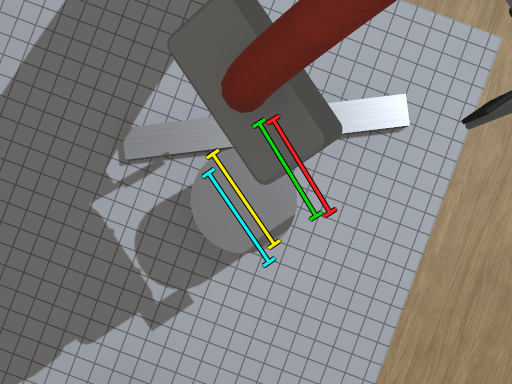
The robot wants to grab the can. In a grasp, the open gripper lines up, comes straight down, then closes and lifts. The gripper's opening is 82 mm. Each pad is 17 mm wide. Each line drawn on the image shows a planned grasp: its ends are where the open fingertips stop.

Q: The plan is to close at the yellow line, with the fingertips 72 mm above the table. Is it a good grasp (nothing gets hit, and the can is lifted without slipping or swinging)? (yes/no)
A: yes
